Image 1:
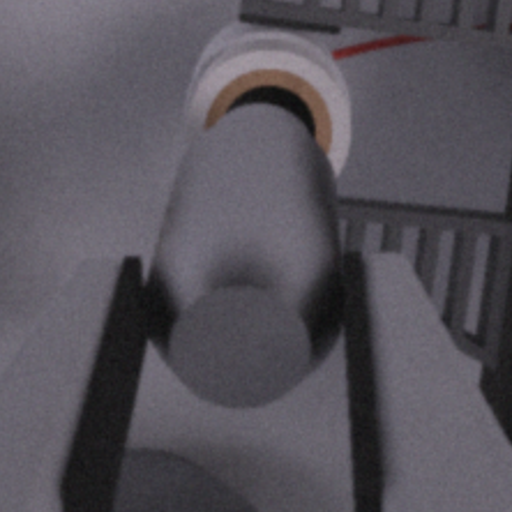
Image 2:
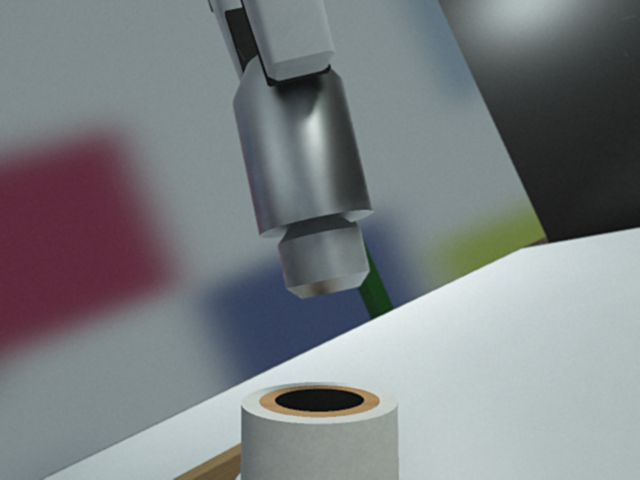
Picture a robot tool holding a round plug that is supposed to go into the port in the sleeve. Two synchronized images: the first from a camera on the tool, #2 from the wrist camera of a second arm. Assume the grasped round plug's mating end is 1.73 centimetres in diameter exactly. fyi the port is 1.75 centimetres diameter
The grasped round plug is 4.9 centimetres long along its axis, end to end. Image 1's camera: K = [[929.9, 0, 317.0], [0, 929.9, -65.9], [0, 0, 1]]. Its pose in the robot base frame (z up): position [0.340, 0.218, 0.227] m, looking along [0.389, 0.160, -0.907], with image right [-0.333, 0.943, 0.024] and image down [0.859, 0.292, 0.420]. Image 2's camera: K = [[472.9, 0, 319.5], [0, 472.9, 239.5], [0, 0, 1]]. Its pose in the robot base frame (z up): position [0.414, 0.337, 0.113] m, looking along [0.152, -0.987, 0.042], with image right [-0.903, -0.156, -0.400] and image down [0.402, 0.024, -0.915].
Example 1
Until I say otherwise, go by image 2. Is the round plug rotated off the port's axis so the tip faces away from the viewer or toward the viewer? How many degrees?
1° toward
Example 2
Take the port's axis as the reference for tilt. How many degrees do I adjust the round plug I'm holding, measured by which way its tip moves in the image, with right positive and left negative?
-12°
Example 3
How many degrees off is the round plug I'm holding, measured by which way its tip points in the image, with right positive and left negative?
12°
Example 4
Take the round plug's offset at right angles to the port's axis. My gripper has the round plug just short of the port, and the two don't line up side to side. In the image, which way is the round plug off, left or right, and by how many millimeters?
Right, 2.3 mm
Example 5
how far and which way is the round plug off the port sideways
2.3 mm right
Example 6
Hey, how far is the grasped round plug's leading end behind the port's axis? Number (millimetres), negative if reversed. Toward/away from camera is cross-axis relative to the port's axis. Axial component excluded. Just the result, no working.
1.9
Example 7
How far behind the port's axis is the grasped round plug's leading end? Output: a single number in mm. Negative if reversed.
1.9
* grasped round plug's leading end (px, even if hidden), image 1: (260, 147)
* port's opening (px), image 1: (268, 132)
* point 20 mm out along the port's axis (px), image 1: (269, 162)
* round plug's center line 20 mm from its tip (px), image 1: (253, 212)
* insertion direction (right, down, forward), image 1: [-0.06, -0.03, 1.00]
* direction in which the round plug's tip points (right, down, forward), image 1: [-0.01, -0.23, 0.97]
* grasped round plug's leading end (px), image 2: (330, 292)
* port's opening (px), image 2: (319, 399)
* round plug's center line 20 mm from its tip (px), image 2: (310, 196)
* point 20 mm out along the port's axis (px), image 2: (319, 296)
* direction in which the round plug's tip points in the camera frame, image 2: [0.21, 0.97, -0.09]
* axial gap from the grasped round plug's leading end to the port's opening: 20.7 mm
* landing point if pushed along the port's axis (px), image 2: (331, 396)
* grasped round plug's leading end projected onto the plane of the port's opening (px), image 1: (260, 118)
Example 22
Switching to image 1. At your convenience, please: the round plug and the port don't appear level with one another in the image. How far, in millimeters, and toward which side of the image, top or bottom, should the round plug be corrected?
Toward the bottom, 2.6 mm
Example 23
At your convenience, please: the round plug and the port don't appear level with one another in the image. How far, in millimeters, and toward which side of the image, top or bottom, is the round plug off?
Toward the top, 2.6 mm
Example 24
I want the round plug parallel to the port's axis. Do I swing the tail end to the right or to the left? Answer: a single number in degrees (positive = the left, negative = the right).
-3
